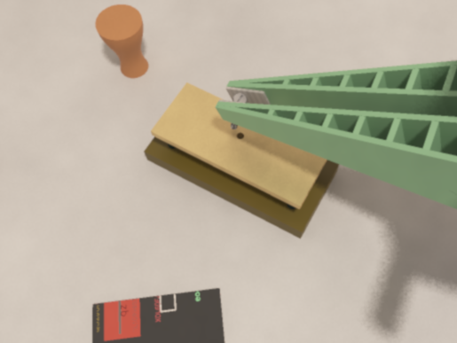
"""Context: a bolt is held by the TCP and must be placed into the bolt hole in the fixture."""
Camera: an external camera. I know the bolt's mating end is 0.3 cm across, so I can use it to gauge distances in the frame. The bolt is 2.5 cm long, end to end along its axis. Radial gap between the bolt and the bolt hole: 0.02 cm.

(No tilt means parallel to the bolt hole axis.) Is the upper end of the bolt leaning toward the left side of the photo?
No
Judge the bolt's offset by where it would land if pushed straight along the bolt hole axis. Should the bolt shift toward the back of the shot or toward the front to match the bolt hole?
Toward the front
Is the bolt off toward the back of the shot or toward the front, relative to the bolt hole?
Toward the back
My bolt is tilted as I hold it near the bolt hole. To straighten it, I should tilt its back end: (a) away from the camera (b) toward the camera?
a
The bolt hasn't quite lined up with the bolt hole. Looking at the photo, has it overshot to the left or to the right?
It has overshot to the left.
